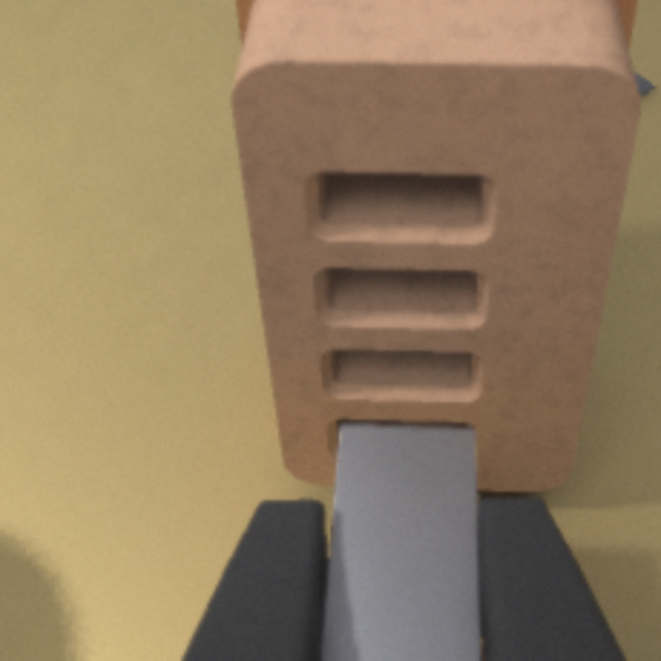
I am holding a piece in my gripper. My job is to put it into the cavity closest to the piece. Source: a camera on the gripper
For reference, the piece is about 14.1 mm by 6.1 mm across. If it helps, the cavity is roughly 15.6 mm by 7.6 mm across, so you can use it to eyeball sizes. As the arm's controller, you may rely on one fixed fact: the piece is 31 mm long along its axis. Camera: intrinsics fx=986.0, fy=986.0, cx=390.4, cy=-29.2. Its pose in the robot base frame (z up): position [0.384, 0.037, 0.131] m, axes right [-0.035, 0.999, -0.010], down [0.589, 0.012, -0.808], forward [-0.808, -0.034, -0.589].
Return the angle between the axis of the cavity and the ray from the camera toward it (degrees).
58.4 deg
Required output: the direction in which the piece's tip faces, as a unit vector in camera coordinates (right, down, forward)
[0.04, -0.58, 0.82]
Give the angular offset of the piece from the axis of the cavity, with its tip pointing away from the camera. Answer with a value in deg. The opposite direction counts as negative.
+0.8
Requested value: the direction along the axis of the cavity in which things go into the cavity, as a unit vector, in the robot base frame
[-1.00, 0.00, 0.00]
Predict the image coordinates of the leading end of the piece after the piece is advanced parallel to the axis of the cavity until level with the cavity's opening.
(409, 376)
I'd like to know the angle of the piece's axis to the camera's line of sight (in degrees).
60.6 deg
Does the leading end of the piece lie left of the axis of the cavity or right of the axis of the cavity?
right
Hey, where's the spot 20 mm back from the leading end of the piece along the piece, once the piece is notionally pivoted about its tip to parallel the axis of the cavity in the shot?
(403, 654)
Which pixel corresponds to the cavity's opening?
(401, 376)
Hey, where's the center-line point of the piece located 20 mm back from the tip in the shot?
(401, 653)
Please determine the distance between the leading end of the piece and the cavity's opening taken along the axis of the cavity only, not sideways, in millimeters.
7.0 mm
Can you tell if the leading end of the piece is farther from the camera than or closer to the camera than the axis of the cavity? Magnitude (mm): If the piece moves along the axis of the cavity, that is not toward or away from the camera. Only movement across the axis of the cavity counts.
0.0 mm
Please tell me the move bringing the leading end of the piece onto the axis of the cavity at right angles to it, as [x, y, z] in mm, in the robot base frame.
[0.0, -0.9, 0.0]
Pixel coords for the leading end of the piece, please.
(408, 437)
